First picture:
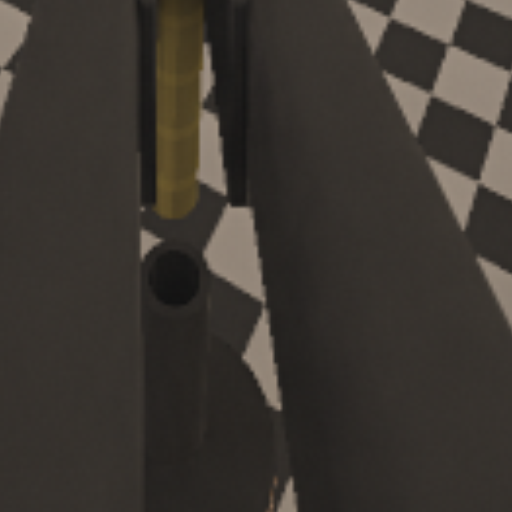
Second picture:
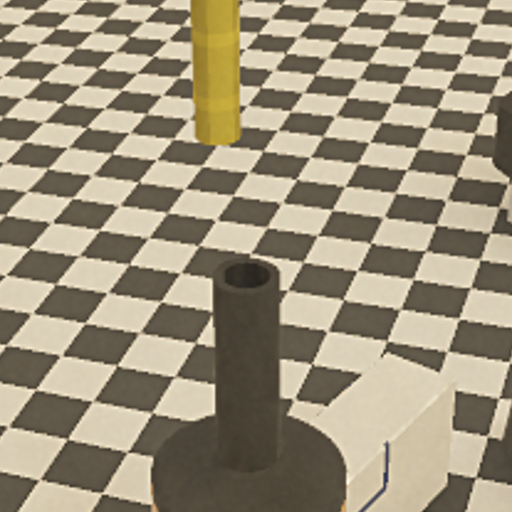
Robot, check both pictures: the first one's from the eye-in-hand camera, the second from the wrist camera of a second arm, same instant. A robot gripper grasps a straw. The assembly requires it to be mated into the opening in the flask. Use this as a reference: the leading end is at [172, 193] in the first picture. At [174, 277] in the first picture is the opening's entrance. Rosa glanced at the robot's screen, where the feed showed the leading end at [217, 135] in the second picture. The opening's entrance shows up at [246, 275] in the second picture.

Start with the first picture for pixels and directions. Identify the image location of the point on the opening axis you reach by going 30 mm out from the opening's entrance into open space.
[179, 113]
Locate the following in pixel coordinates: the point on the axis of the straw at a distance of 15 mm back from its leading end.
[174, 104]
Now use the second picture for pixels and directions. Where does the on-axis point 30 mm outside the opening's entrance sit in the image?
[244, 71]
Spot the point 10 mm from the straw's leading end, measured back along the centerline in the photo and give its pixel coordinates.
[216, 62]
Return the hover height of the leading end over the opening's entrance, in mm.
21.2 mm
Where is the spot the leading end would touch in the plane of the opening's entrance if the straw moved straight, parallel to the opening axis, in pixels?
[220, 275]
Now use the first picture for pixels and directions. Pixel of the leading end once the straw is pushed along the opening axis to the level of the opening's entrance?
[169, 307]
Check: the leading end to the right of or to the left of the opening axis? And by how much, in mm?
left, 0.6 mm
